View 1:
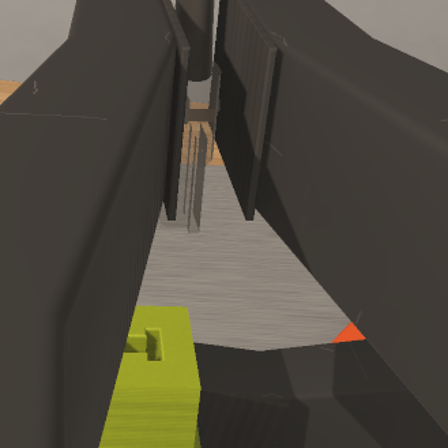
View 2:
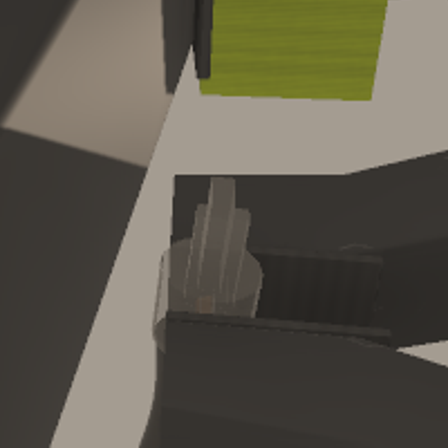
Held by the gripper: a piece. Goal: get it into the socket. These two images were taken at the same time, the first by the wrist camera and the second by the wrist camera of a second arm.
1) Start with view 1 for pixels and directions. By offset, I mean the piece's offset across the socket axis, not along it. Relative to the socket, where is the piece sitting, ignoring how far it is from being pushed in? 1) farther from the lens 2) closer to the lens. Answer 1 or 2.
1
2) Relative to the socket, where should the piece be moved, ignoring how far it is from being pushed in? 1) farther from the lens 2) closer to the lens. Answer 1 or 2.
2
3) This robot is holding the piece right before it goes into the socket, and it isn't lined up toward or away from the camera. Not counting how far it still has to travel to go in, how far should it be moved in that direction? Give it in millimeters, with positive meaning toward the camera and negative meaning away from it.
+5 mm
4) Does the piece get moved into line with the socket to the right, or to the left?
left
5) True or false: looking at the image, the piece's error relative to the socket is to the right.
True
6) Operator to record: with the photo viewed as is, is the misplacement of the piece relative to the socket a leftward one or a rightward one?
Rightward
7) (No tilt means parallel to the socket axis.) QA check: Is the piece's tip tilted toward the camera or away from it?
The tip is tilted 3.6° toward the camera.
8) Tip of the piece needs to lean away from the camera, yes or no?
Yes
